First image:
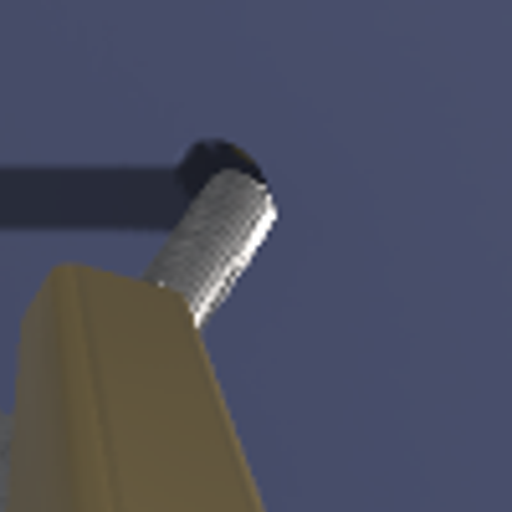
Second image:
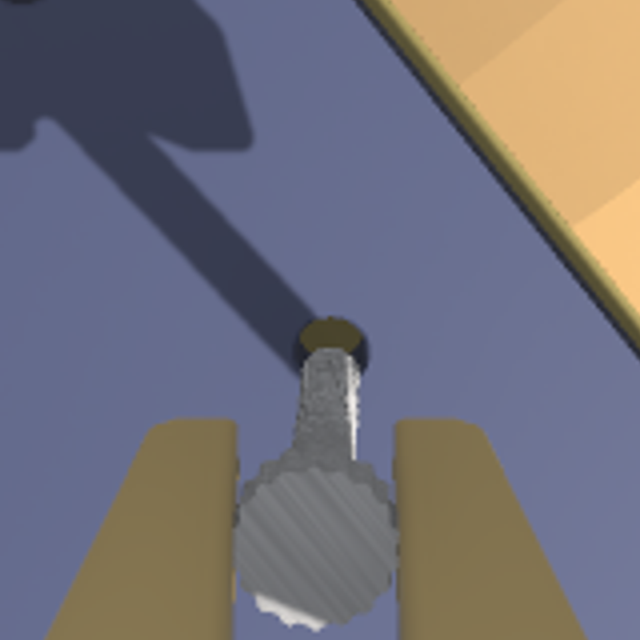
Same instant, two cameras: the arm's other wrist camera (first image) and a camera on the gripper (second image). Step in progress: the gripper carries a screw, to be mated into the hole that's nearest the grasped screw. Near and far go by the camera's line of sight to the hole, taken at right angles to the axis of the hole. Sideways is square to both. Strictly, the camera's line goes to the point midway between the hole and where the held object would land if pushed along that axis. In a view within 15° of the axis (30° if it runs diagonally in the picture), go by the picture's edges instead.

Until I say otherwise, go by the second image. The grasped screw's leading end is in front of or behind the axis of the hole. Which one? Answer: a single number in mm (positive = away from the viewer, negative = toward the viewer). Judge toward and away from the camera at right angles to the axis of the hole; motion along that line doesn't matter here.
1.4
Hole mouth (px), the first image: (220, 182)
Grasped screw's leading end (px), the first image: (241, 202)
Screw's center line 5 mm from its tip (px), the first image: (201, 259)
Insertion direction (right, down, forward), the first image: [0.45, -0.36, 0.81]
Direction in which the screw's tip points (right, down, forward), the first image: [0.45, -0.41, 0.80]
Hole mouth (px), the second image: (331, 352)
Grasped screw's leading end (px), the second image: (330, 373)
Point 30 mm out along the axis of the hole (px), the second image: (335, 540)
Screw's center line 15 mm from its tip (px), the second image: (322, 465)
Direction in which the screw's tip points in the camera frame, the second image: [0.04, -0.14, 0.99]
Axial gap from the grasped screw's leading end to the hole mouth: 0.2 mm
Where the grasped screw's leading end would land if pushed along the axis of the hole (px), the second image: (330, 372)
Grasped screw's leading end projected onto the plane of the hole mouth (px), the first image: (242, 199)
